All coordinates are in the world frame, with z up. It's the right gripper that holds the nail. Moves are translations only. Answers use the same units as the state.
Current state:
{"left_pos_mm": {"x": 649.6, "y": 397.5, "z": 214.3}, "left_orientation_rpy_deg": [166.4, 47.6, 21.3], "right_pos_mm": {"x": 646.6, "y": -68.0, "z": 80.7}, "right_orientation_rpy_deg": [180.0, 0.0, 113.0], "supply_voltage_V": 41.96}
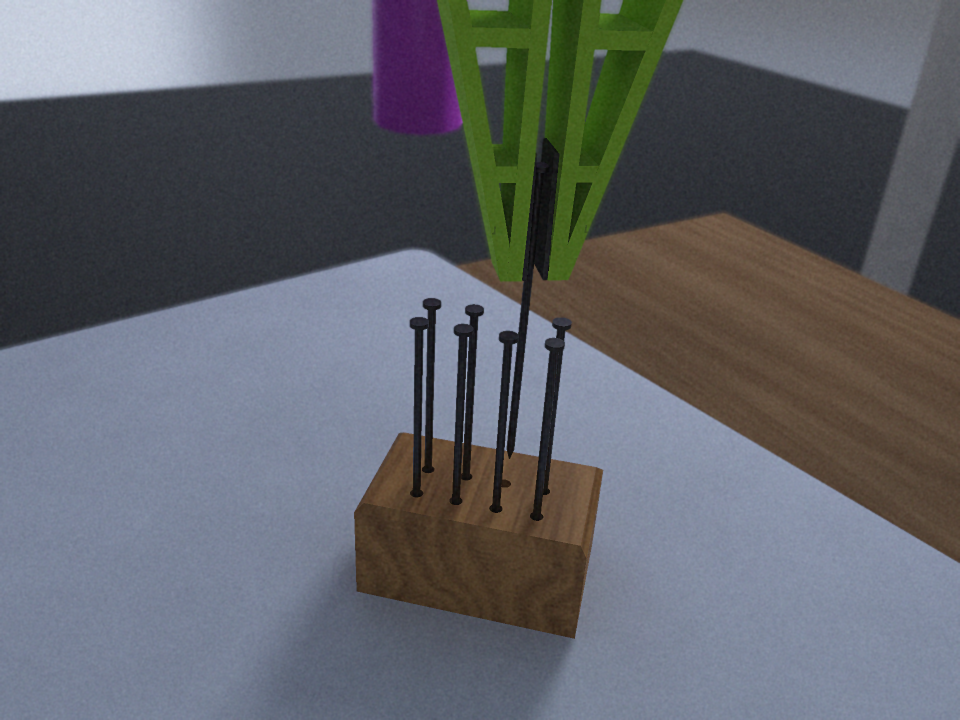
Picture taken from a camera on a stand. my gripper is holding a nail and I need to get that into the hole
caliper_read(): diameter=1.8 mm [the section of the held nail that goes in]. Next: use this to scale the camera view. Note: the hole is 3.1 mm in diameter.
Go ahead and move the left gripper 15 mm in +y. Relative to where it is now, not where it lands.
{"x": 0.0, "y": 15.0, "z": 0.0}
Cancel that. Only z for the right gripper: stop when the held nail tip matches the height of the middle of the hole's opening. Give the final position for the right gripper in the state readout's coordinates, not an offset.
{"x": 646.6, "y": -68.0, "z": 71.7}
